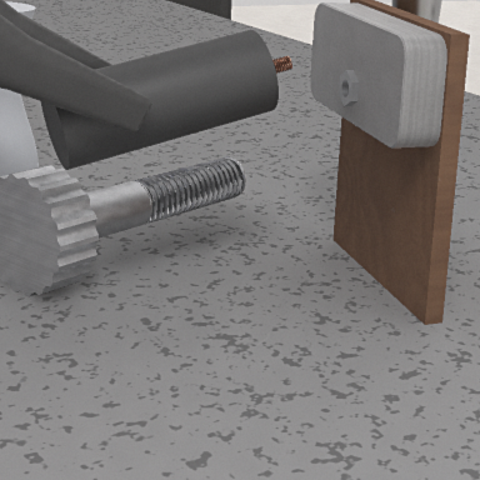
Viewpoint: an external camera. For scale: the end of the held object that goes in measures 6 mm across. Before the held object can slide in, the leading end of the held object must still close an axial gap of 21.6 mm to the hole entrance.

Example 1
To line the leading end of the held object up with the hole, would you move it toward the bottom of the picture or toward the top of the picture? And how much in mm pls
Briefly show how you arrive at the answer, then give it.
Tip at [289, 62], hole at [345, 88]
Gap along the axis ≈ 21.6 mm
Pushed straight in, it lands at [339, 62]
Its miss has a component of 26.2 px toward the top of the picture
Scale that way ≈ 2.46 px/mm
Offset = 26.2 / 2.46 = 10.7 mm
So: Down, 10.7 mm
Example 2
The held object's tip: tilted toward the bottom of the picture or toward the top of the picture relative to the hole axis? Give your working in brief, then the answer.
Tip at [289, 62]
50 mm back along its center line: [170, 95]
If it were straight, that would be at [164, 63]
The difference has a component of 32.1 px toward the bottom of the picture
At about 2.64 px/mm, that's 32.1 / 2.64 = 12.2 mm
Its back end leans asin(12.2 / 50) = 14° that way, so its tip points toward the top of the picture
So: Up
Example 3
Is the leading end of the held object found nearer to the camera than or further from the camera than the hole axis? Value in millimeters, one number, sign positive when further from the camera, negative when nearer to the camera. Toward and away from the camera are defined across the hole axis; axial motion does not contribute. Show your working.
Tip at [289, 62], hole at [345, 88]
Gap along the axis ≈ 21.6 mm
Pushed straight in, it lands at [339, 62]
Its miss has a component of 5.4 px further from the camera
Scale that way ≈ 0.94 px/mm
Offset = 5.4 / 0.94 = 5.7 mm
So: 5.7
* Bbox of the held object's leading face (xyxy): [286, 55, 292, 69]
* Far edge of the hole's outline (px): [341, 88]
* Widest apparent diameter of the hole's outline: 18 px
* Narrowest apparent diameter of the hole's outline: 7 px
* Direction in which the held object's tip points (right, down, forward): [0.85, -0.26, 0.46]
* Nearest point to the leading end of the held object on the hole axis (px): [294, 89]
